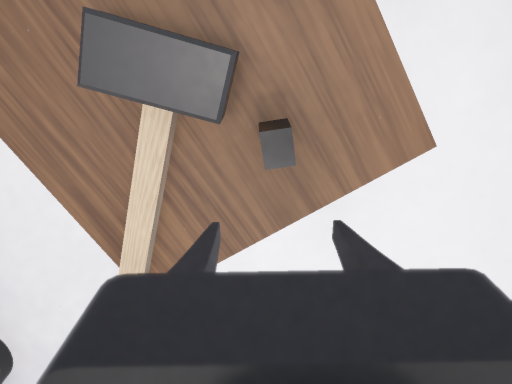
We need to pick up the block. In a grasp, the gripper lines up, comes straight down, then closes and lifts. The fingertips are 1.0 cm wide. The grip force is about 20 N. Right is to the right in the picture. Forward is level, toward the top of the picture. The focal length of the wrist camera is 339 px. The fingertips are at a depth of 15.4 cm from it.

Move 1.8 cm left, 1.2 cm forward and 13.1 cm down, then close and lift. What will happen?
A finger hits the block on the way in.

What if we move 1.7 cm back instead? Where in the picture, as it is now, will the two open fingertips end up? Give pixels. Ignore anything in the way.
(221, 262) and (329, 260)

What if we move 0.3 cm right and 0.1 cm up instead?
(225, 231) and (338, 229)

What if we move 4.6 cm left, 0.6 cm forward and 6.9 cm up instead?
(18, 339) and (214, 336)

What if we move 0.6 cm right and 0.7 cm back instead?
(234, 243) and (345, 241)

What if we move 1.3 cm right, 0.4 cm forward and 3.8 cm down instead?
(249, 192) and (341, 190)

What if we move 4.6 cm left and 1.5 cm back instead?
(123, 258) and (232, 256)

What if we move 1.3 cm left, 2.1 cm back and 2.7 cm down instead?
(203, 240) and (296, 238)

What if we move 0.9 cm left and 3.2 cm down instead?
(209, 202) and (304, 200)
